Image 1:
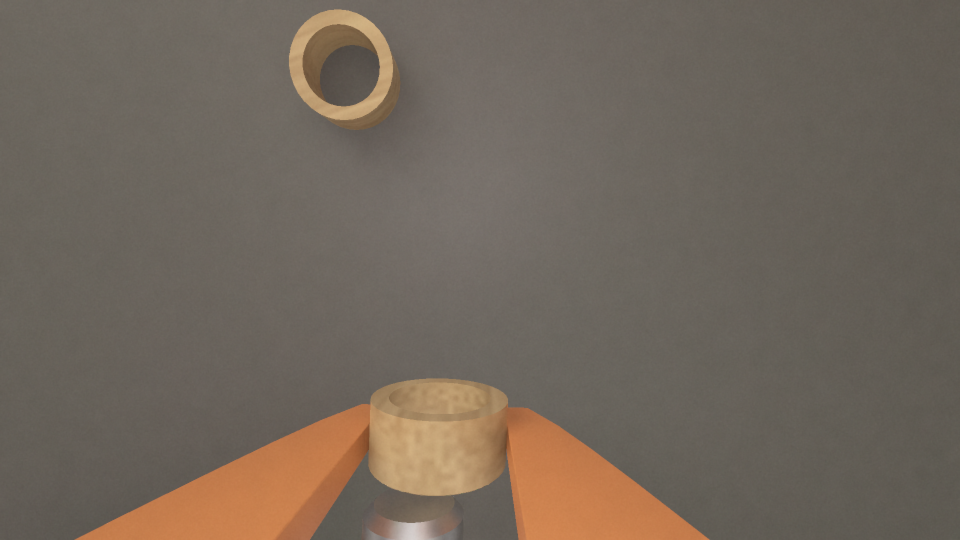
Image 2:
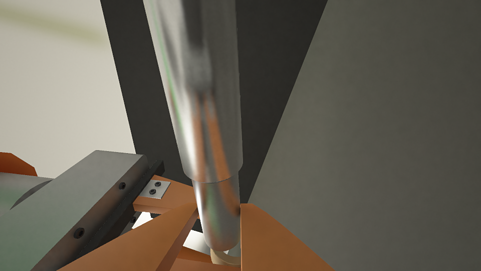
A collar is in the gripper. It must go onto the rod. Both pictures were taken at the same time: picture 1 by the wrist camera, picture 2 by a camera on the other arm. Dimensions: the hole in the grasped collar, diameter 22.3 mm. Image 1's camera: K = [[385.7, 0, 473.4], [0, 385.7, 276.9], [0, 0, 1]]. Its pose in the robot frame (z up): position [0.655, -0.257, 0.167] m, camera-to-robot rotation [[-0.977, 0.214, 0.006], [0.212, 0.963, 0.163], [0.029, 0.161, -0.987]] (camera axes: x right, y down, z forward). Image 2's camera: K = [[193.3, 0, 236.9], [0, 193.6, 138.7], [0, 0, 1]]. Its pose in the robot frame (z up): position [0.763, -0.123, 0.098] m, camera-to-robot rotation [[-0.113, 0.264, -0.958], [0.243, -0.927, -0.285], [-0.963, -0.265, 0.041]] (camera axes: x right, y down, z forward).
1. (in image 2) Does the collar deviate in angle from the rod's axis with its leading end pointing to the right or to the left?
right
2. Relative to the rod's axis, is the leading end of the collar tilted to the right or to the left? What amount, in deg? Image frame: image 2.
6° right
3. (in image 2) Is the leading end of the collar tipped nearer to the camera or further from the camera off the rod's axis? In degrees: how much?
2° nearer
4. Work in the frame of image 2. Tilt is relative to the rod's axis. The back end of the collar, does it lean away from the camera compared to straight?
Yes
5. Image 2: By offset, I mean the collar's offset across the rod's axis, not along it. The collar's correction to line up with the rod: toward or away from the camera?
Toward
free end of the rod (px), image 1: (414, 501)
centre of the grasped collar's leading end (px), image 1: (438, 458)
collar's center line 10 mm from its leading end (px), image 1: (439, 413)
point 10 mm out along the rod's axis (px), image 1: (417, 450)
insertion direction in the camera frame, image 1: [-0.03, 0.99, -0.10]
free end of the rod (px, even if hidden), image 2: (223, 235)
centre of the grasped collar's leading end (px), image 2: (236, 236)
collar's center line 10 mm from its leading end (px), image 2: (235, 246)
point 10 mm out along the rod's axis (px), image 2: (224, 246)
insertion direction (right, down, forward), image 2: [-0.05, -0.87, -0.49]
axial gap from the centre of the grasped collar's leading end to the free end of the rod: 6.4 mm
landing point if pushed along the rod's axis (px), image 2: (235, 229)
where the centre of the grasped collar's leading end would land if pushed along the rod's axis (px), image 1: (436, 488)
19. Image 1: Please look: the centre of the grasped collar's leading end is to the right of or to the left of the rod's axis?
right
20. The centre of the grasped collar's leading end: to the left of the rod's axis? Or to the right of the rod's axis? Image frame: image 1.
right
